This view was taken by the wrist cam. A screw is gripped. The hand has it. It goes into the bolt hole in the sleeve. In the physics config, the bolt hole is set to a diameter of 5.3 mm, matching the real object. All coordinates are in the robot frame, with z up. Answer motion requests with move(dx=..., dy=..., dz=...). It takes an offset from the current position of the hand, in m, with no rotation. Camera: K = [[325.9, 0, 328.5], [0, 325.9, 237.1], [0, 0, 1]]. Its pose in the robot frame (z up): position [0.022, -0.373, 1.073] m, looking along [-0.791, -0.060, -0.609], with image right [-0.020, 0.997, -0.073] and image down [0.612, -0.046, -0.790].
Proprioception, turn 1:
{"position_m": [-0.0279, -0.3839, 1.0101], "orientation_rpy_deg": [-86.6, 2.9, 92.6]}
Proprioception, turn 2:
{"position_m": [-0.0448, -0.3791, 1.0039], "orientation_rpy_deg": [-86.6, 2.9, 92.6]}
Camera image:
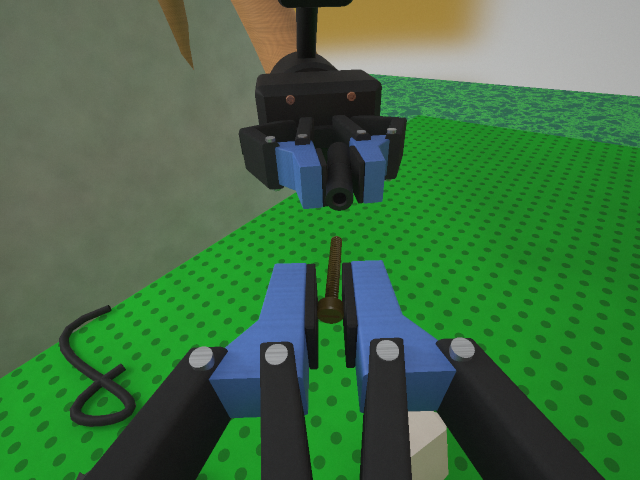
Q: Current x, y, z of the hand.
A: [-0.0448, -0.3791, 1.0039]
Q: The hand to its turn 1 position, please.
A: move(dx=0.0169, dy=-0.0048, dz=0.0062)
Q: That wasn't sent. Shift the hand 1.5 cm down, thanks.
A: move(dx=0.0000, dy=0.0000, dz=-0.0150)
